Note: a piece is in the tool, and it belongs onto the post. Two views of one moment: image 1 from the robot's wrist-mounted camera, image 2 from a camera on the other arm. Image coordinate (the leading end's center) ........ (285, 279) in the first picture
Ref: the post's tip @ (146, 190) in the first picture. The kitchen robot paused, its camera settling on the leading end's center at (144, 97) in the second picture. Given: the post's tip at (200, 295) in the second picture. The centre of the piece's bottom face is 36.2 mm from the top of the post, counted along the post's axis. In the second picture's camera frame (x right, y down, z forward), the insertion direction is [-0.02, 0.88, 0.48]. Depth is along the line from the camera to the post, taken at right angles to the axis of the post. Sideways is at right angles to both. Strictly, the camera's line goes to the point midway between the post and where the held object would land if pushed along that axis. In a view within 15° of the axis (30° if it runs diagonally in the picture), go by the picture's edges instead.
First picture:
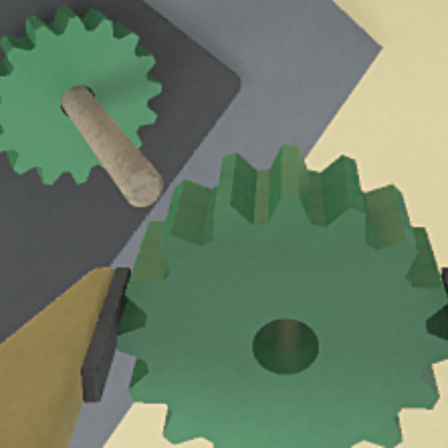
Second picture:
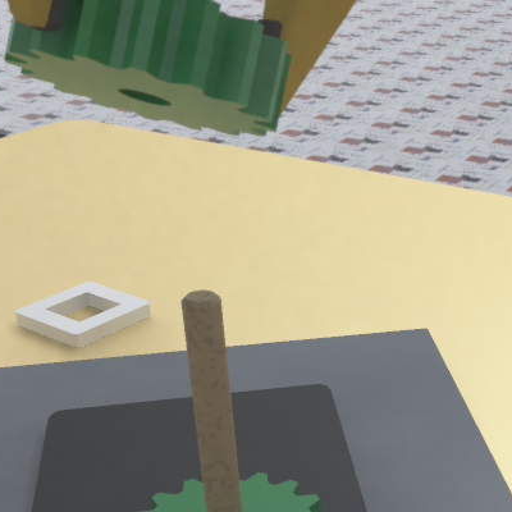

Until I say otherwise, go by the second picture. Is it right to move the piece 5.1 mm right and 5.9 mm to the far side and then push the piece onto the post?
No. Tilt the piece's rear end 18 deg left and 24 deg to the near side, pivoting on its leading end. Then make that move, and slide it straight on.
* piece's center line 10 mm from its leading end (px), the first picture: (285, 334)
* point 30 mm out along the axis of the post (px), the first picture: (214, 279)
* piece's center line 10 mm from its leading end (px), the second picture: (158, 33)
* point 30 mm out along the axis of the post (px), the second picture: (181, 125)
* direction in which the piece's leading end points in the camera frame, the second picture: [-0.21, 0.98, 0.02]
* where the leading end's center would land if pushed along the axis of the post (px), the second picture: (171, 312)
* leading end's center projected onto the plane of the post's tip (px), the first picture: (187, 174)
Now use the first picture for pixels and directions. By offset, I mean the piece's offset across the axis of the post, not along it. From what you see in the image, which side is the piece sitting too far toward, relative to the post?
The right
